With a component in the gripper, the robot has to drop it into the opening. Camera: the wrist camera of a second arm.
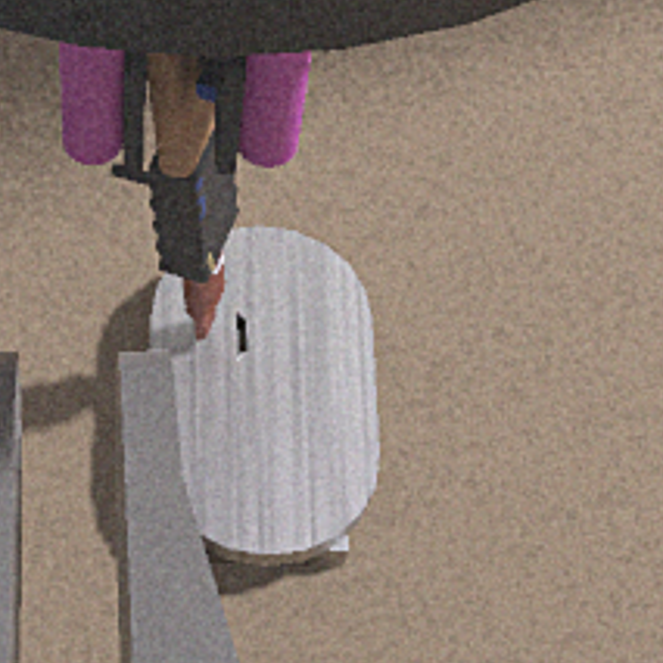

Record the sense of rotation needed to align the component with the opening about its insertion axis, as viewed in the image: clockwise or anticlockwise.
anticlockwise
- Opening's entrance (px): (242, 335)
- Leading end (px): (208, 326)
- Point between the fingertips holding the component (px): (179, 99)
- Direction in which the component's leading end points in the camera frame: [0.12, 0.48, 0.87]
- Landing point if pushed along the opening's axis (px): (207, 334)
